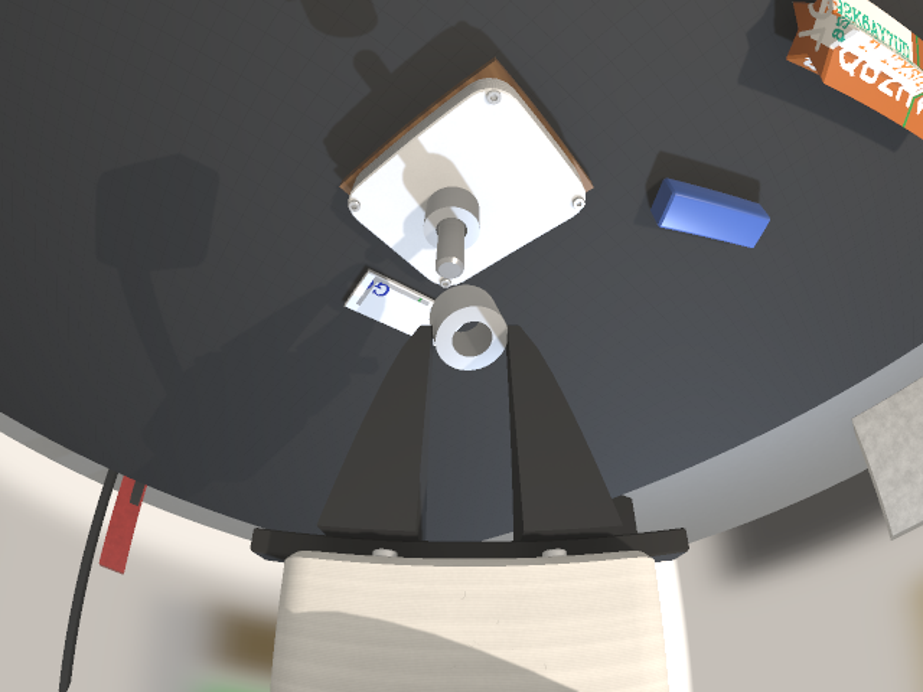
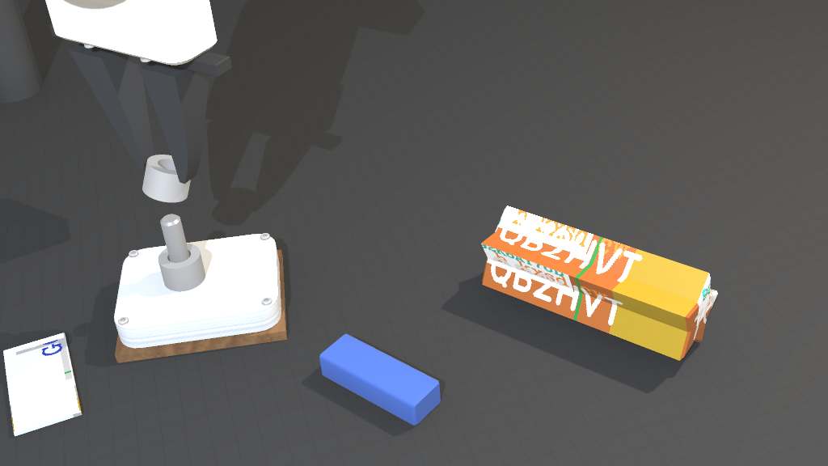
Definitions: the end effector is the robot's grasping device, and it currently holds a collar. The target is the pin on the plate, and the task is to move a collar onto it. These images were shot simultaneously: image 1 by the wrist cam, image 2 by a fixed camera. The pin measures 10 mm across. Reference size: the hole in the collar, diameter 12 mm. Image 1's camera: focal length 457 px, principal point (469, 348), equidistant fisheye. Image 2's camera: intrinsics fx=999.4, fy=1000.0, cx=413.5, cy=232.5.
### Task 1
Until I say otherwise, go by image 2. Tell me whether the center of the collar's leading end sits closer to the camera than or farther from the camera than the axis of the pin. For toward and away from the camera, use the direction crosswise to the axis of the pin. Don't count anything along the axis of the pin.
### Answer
Closer
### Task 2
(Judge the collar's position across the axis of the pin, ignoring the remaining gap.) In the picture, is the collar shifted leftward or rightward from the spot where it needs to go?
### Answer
It's shifted rightward.
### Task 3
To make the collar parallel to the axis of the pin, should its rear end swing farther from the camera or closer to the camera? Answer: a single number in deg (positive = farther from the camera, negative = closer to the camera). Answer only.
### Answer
-3.2
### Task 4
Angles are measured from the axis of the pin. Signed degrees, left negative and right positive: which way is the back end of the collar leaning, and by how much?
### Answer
+21.4°
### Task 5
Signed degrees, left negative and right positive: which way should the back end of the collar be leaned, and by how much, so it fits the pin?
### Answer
-21.4°
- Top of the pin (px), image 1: (449, 270)
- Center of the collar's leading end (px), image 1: (462, 315)
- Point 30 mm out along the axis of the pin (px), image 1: (446, 336)
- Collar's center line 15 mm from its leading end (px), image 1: (472, 339)
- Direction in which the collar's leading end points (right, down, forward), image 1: [-0.19, -0.52, 0.83]
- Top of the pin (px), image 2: (169, 218)
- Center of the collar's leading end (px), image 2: (165, 192)
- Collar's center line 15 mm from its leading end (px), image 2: (170, 164)
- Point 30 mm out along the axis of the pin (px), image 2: (156, 167)
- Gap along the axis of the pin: 18.6 mm
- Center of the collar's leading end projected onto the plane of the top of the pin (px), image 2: (172, 223)
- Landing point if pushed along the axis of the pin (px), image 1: (463, 276)
